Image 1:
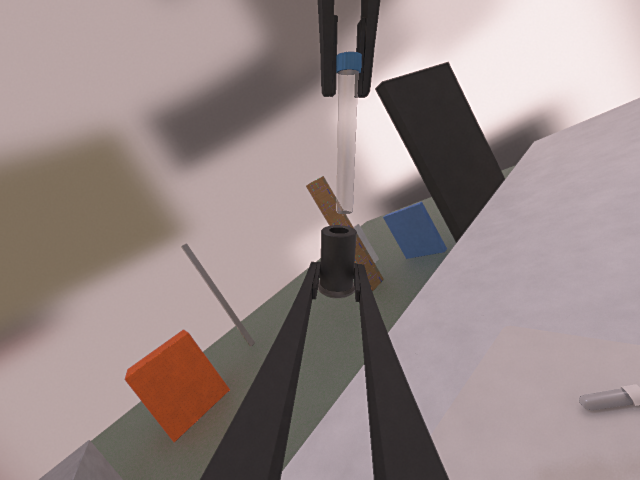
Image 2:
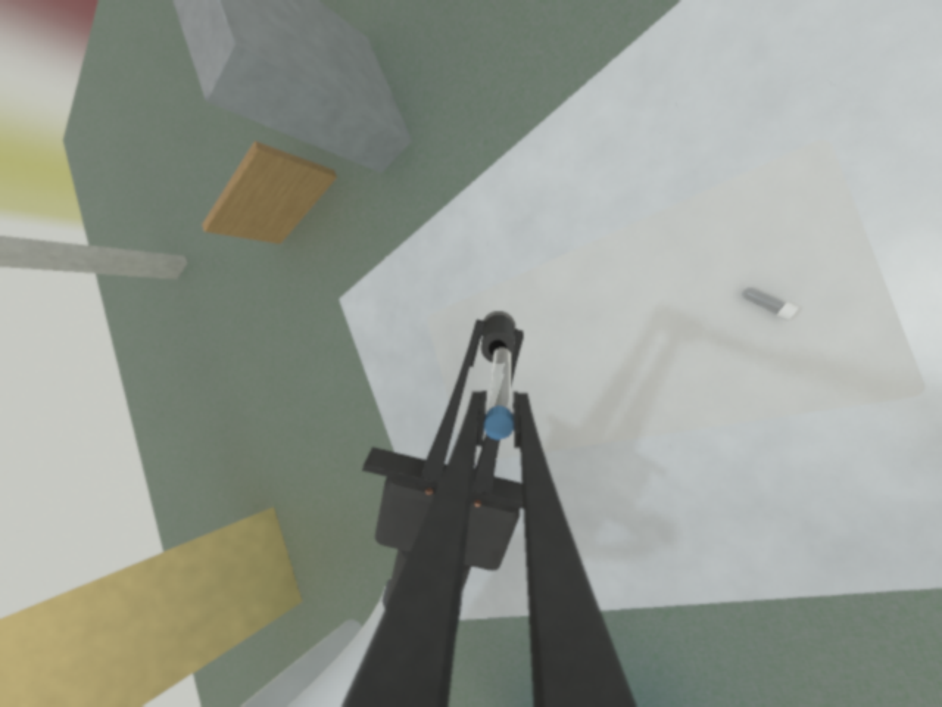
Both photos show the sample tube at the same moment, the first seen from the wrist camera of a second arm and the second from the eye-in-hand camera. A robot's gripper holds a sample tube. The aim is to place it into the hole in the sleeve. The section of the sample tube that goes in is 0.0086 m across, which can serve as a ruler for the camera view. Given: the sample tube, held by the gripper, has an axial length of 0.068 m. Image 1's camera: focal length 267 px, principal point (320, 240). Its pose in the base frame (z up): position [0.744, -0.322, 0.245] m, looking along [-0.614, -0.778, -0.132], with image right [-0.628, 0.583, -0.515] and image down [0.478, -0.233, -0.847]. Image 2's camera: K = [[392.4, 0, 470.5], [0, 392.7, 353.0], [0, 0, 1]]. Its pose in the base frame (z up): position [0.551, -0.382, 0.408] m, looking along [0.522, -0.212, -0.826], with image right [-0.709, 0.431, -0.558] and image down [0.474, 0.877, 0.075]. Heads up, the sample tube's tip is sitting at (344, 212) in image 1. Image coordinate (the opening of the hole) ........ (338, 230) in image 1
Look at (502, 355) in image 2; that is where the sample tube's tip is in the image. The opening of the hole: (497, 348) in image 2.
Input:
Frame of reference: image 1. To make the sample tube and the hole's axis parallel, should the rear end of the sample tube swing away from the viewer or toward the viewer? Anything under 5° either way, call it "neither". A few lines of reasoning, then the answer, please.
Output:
If it were straight, the sample tube would be seen about 75° from end-on
It's seen about 76° from end-on
Its rear end leans 76 - 75 = 1° away from the viewer, so its tip points toward the viewer
Answer: neither

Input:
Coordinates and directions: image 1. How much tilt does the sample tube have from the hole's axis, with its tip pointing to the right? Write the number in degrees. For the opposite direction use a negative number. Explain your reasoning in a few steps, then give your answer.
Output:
Tip at (344, 212)
50 mm back along its center line: (347, 103)
If it were straight, that would be at (350, 102)
The difference has a component of 2.6 px to the left
At about 2.26 px/mm, that's 2.6 / 2.26 = 1.2 mm
Its rear end leans asin(1.2 / 50) = 1° that way, so its tip points to the right
Answer: +1

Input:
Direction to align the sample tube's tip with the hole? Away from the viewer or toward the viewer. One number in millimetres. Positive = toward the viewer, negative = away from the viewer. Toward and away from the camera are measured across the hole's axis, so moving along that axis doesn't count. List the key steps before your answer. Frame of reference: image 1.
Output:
Image 1: tip at (344, 212), hole at (338, 230)
Image 2: tip at (502, 355), hole at (497, 348)
Let g be the gap along the axis, d the offset away from image 1's camera, and s the offset to the right in image 1
s ≈ 2.4 mm
In image 1 it looks 9.3 mm out along the axis: 0.95 g + 0.32 d = 9.3
In image 2 it looks 3.4 mm out along the axis: 0.38 g - 0.9 d + 0.22 s = 3.4
Solving: g = 9.5 mm, d = 0.8 mm
Answer: +0.8

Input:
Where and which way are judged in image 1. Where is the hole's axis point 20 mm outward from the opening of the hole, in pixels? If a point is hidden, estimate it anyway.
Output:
(340, 192)

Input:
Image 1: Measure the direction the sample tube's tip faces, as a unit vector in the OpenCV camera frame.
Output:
[0.00, 0.94, 0.34]

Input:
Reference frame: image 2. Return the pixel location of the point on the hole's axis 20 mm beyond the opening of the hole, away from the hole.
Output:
(497, 364)

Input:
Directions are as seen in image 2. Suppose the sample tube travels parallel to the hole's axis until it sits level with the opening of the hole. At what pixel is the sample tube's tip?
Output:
(502, 348)

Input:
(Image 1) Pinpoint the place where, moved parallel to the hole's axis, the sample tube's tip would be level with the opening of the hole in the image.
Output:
(343, 230)
